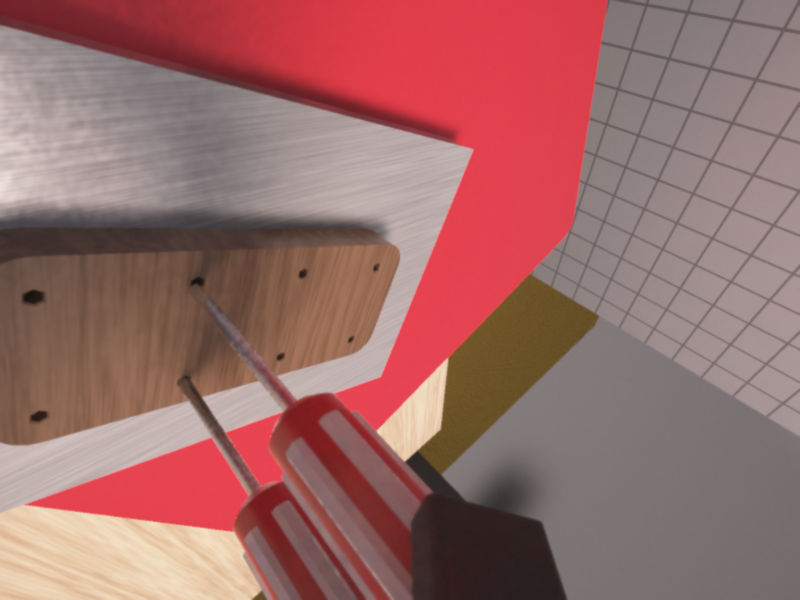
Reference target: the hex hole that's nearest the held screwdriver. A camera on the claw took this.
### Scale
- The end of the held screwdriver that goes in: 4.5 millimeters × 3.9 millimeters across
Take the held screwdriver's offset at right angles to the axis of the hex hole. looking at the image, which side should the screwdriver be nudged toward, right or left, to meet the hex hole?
right
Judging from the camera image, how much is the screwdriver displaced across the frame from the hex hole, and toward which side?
1.9 mm toward the left
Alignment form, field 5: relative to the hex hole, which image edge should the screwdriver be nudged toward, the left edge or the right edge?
Right edge
